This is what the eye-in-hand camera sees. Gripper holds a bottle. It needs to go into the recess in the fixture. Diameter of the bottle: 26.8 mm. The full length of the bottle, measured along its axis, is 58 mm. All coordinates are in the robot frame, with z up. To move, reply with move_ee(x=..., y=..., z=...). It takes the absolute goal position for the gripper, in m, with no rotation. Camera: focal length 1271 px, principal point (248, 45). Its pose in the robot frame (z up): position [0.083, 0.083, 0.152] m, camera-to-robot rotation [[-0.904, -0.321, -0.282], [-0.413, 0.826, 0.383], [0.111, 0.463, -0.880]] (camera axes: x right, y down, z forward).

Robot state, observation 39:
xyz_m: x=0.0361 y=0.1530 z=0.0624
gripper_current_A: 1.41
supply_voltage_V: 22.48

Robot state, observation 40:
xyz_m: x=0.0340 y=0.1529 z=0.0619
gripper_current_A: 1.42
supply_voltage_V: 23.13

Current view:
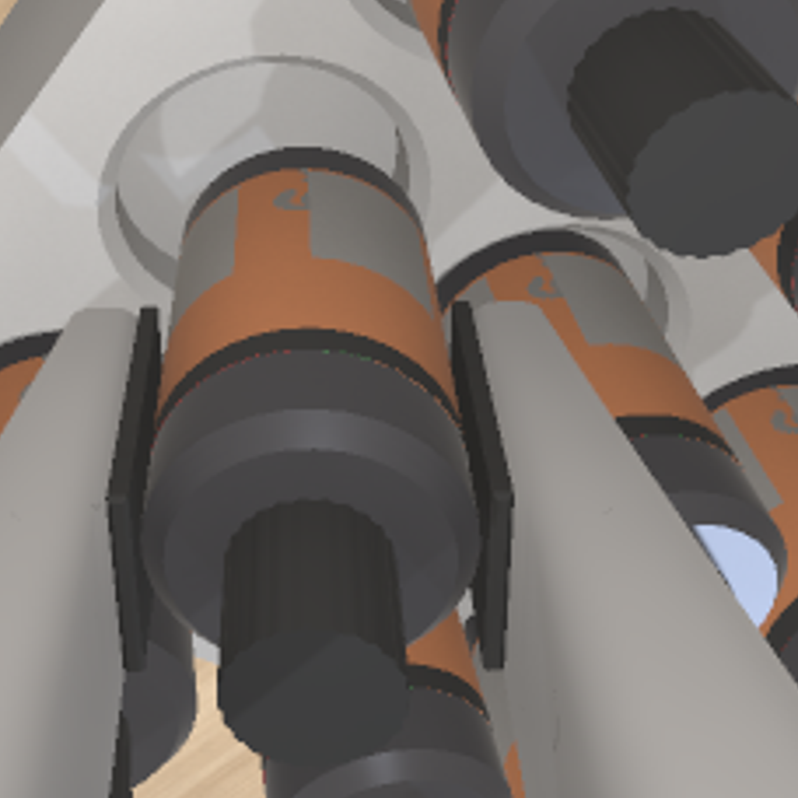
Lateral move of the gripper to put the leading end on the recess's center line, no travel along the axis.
move_ee(x=0.0390, y=0.1510, z=0.0619)
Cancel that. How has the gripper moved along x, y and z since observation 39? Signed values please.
x=-0.0021 y=-0.0001 z=-0.0005
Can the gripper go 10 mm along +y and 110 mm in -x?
move_ee(x=-0.0760, y=0.1629, z=0.0619)
